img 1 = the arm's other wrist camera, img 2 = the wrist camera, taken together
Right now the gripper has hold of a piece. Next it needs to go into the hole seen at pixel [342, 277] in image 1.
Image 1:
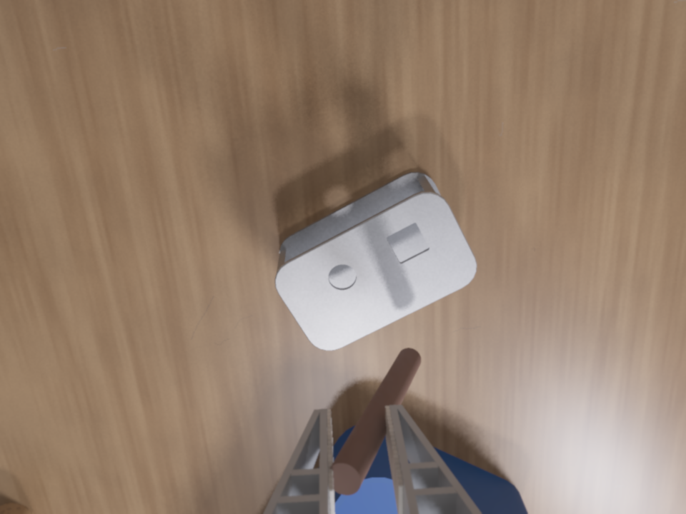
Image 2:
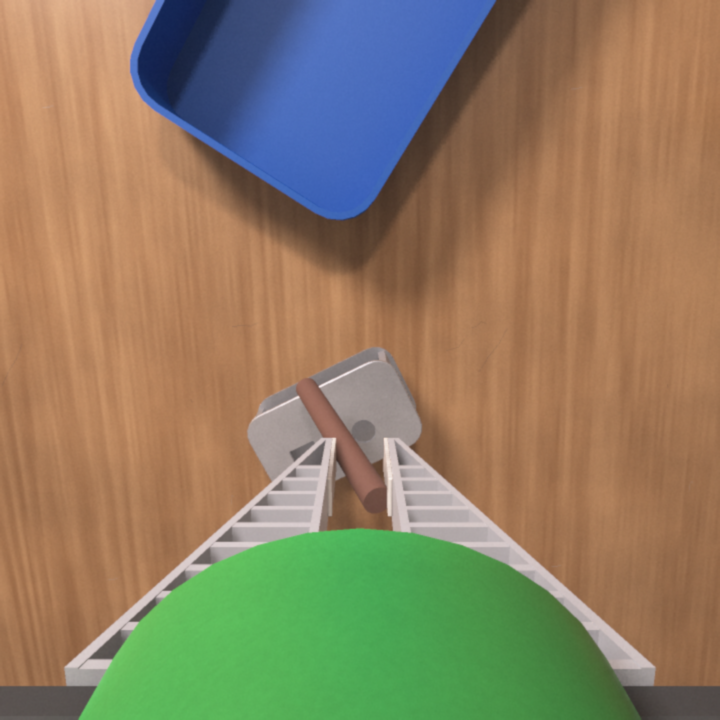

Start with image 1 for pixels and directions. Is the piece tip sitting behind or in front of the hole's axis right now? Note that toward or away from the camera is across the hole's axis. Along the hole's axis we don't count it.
Behind
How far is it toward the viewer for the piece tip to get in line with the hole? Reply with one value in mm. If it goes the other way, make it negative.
+26.1
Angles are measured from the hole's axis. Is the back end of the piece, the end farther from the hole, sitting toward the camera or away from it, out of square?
Toward the camera
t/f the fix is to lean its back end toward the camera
false
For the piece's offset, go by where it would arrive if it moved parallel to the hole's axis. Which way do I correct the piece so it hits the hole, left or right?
left
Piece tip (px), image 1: (409, 359)
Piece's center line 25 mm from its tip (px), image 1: (392, 389)
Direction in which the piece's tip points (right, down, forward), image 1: [0.30, -0.21, 0.93]
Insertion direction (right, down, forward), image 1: [-0.04, -0.37, 0.93]
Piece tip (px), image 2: (306, 387)
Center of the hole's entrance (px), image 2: (363, 431)
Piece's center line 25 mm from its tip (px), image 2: (325, 418)
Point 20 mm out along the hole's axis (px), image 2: (364, 449)
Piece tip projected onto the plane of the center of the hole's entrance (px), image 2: (310, 375)
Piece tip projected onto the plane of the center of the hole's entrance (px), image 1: (402, 332)
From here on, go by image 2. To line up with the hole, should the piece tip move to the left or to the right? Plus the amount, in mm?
24.0 mm right
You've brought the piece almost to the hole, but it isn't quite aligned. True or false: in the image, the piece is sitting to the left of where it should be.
True
